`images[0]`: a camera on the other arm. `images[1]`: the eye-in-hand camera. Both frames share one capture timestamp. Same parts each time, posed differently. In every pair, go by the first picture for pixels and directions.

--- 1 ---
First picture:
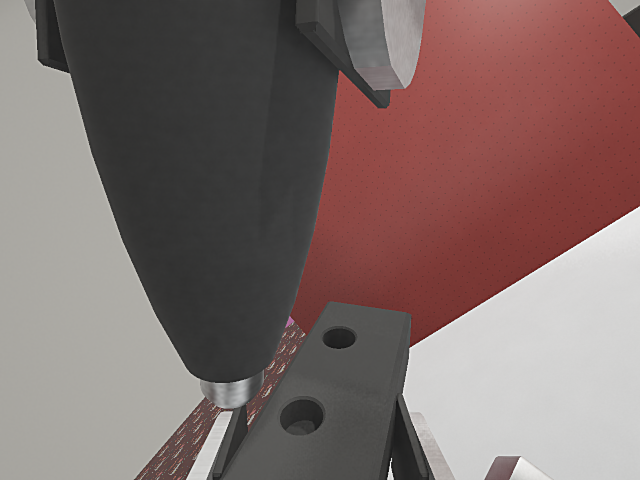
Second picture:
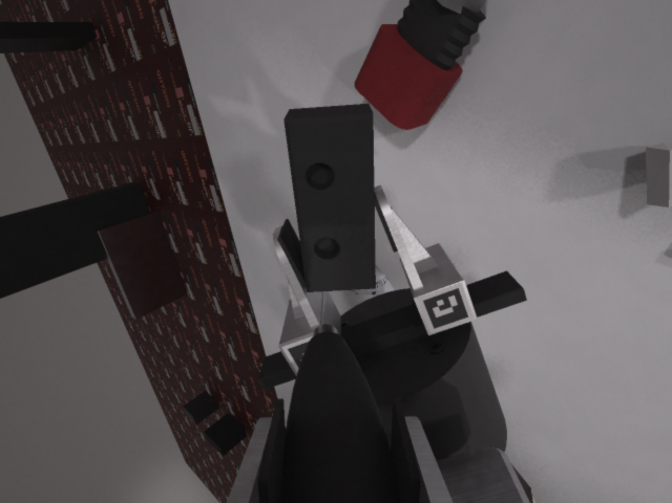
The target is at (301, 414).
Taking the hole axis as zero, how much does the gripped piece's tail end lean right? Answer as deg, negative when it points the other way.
5.0

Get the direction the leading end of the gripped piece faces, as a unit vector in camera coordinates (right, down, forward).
[-0.05, 0.93, 0.37]

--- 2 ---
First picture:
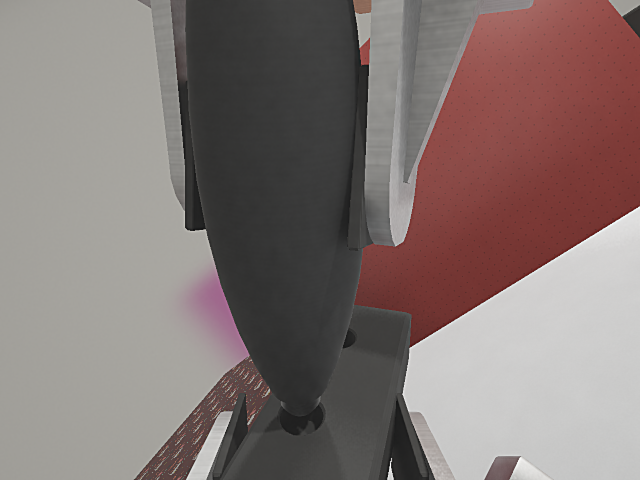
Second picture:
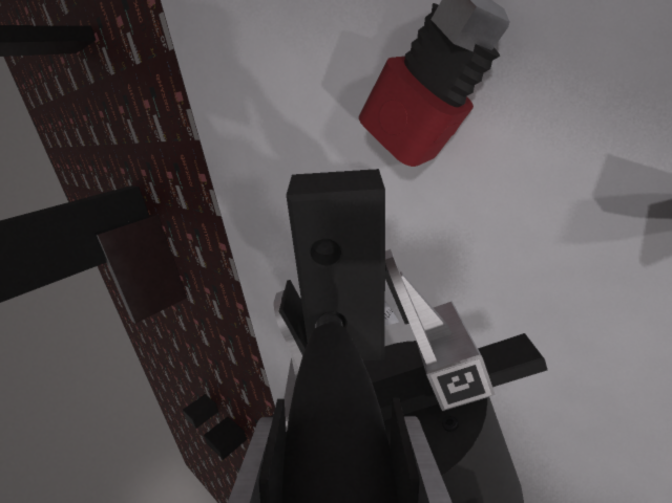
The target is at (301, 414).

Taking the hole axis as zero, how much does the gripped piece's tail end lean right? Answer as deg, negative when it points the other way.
0.4

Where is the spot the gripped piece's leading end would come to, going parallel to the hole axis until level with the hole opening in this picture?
(301, 405)

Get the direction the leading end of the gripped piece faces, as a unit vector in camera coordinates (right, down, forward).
[0.03, 0.89, 0.46]

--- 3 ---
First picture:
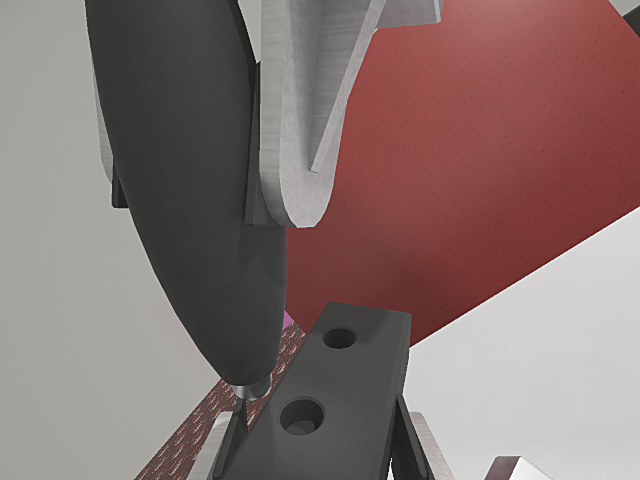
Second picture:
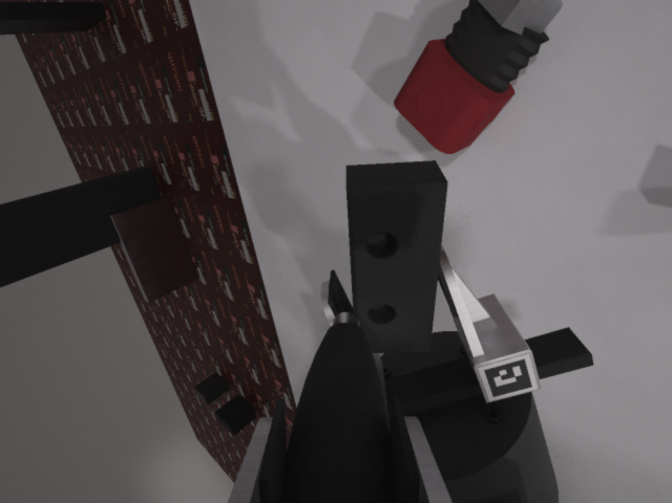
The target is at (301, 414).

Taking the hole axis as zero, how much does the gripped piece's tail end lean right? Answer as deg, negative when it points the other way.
-3.4

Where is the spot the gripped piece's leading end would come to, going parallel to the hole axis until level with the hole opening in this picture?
(255, 397)

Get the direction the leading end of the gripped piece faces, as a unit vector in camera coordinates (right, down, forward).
[0.10, 0.91, 0.40]
